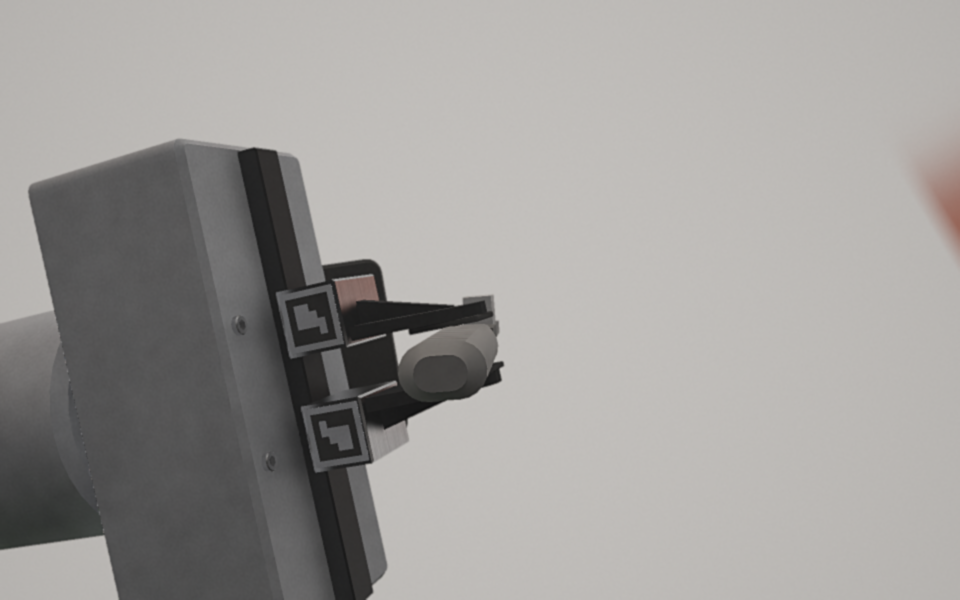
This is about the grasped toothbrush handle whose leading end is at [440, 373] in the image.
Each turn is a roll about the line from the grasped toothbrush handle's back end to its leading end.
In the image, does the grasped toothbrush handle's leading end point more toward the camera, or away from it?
toward

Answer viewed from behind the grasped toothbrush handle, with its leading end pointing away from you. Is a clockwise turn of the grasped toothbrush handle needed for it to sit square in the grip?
yes
